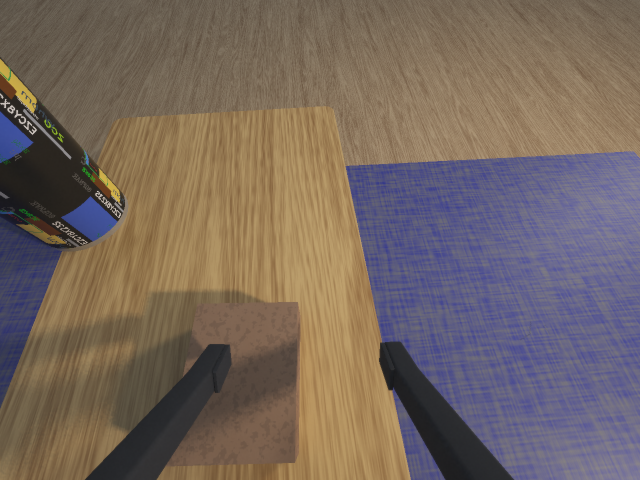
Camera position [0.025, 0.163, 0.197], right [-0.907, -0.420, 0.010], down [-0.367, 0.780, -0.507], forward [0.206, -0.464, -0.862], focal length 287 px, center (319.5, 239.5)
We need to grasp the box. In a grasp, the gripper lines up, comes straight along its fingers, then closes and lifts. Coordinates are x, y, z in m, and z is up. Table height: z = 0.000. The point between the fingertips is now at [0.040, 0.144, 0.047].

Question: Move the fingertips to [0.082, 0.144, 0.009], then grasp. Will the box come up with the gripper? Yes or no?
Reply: Yes

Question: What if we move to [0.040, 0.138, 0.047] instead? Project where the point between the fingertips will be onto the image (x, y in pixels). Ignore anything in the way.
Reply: [310, 341]

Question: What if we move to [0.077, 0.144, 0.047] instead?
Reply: [243, 321]

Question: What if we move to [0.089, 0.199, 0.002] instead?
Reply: [189, 419]

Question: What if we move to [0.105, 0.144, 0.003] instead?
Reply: [221, 320]

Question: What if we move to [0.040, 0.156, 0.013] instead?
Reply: [298, 382]

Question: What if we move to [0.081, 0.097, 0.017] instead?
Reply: [283, 267]
